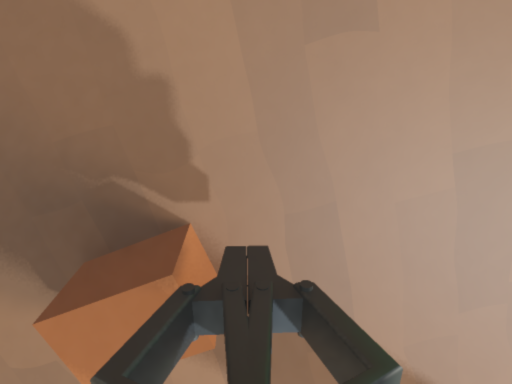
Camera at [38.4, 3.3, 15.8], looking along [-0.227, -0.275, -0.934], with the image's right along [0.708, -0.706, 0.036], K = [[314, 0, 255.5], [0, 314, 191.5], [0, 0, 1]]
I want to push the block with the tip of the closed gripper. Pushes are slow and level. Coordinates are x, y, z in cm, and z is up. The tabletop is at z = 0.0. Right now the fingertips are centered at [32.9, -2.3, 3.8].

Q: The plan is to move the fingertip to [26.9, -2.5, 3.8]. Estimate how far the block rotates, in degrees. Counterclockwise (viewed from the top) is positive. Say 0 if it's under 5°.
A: -28
